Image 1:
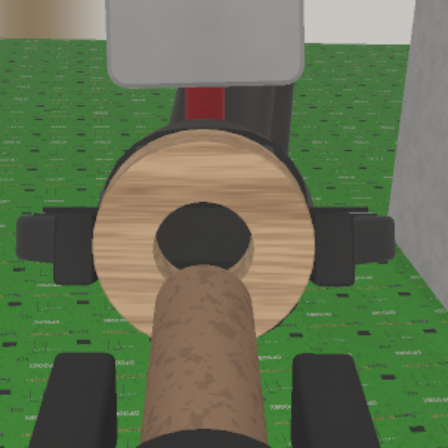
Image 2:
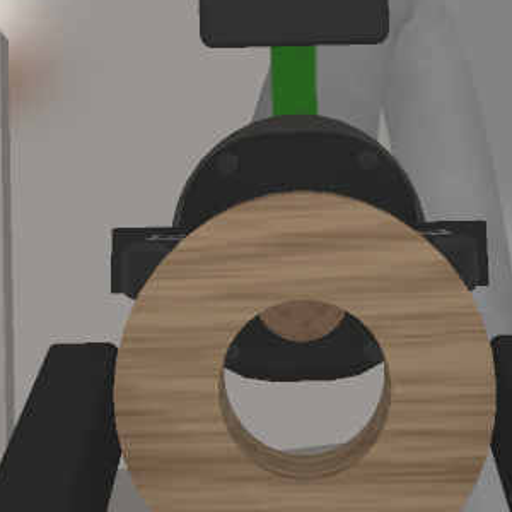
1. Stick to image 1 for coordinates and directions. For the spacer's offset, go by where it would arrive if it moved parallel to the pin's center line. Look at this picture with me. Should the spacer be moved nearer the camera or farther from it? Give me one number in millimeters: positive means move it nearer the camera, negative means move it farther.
+5 mm
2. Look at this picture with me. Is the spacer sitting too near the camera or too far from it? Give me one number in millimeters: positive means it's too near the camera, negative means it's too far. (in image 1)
-5 mm
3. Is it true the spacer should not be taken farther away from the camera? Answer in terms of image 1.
Yes
